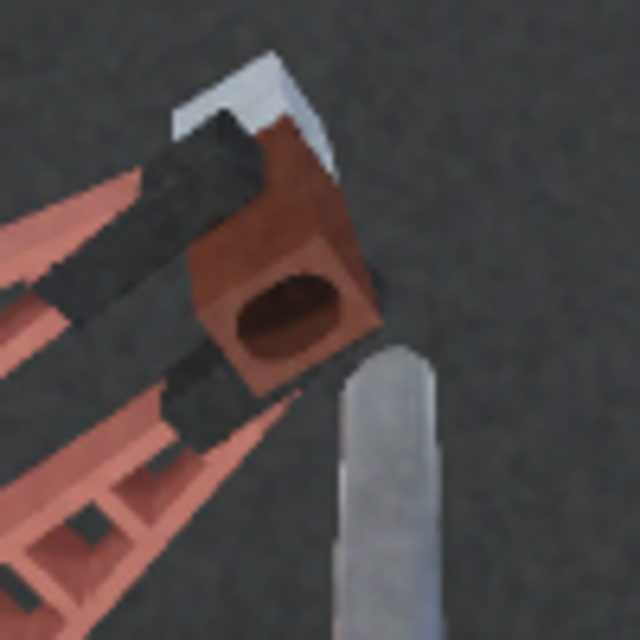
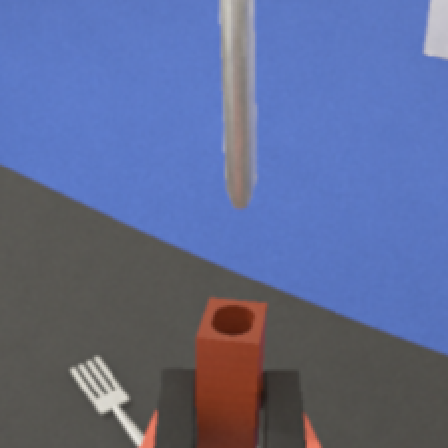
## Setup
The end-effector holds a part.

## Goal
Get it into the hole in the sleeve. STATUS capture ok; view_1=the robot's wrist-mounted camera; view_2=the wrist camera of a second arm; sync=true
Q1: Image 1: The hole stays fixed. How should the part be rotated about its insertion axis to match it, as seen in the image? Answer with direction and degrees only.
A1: counterclockwise 6.3 degrees

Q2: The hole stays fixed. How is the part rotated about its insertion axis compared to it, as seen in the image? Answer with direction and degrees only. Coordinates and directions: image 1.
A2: clockwise 6.3 degrees

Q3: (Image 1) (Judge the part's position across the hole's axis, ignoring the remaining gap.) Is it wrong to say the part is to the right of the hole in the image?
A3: No

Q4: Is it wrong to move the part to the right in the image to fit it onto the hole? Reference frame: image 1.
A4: Yes

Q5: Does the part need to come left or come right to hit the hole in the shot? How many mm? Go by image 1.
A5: Left, 8 mm

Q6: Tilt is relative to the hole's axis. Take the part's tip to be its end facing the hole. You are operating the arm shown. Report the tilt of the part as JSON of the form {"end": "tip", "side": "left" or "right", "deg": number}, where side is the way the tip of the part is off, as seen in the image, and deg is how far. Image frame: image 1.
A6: {"end": "tip", "side": "right", "deg": 7.9}

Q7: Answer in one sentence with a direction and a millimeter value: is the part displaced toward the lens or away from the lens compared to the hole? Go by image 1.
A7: It is displaced 3 mm toward the lens.
